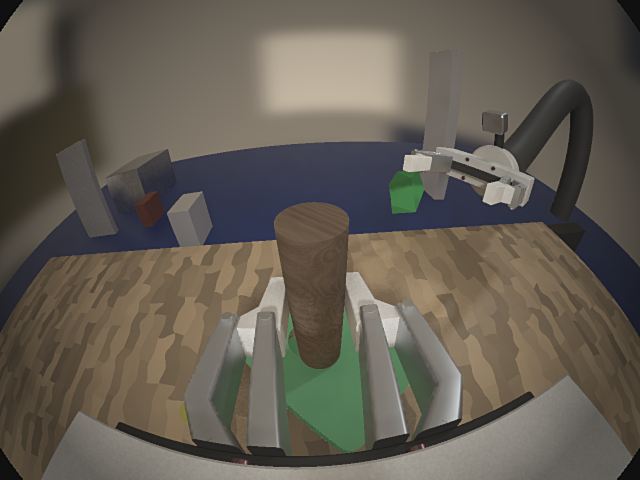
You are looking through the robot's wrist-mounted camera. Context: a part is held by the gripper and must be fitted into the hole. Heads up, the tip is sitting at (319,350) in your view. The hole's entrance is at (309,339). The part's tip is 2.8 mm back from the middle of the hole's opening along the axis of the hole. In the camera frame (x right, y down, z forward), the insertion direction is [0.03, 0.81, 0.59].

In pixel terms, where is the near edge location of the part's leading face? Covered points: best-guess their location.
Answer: (322,369)
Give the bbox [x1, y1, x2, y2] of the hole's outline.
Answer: [288, 322, 330, 358]
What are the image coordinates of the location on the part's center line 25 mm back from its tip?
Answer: (318,331)
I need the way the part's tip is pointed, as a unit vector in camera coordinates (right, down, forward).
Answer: [0.03, 0.80, 0.60]
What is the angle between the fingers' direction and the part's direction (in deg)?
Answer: 72
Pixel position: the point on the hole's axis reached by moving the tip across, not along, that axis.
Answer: (308,337)
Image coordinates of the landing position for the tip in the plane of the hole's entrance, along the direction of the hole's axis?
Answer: (319,352)
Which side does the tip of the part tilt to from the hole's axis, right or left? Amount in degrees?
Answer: 0°
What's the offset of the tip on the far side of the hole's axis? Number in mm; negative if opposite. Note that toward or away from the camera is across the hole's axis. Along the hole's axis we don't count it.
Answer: -11.3
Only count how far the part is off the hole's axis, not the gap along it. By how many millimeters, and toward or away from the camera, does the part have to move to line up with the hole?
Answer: 11.3 mm away from the camera.
